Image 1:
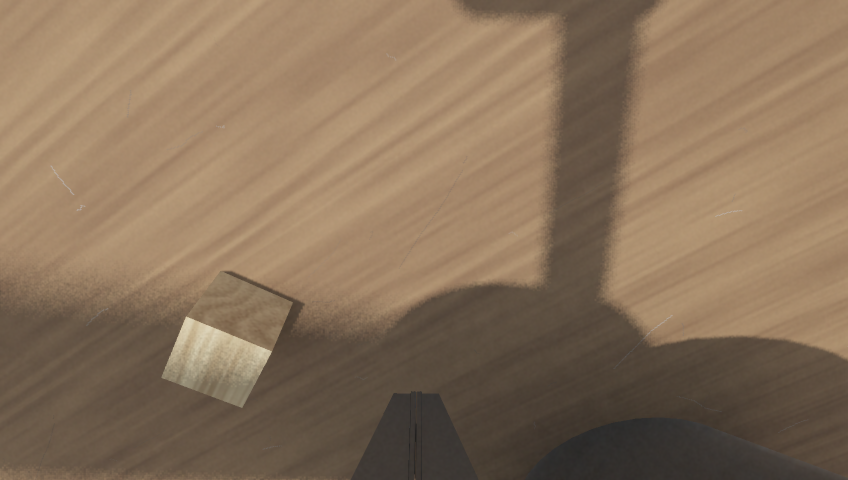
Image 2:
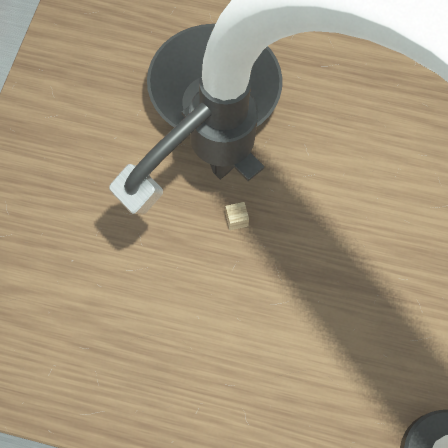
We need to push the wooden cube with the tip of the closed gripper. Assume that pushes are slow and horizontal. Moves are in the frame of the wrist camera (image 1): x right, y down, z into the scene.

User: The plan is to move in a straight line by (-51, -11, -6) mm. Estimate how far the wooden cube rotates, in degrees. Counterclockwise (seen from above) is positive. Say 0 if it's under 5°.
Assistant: -44

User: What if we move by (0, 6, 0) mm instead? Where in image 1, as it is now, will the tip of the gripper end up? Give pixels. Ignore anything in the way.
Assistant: (416, 428)

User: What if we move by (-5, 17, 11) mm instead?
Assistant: (400, 451)

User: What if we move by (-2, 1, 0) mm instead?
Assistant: (410, 412)

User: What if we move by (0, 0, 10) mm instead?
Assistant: (416, 395)
